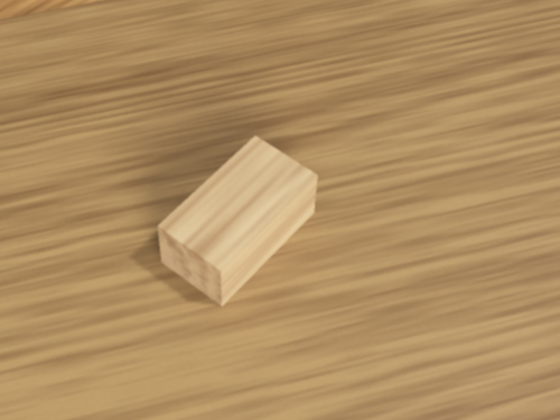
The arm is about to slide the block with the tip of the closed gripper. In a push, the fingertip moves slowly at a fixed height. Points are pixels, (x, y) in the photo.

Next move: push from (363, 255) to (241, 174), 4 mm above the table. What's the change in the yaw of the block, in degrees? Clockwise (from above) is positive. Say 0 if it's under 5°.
-66
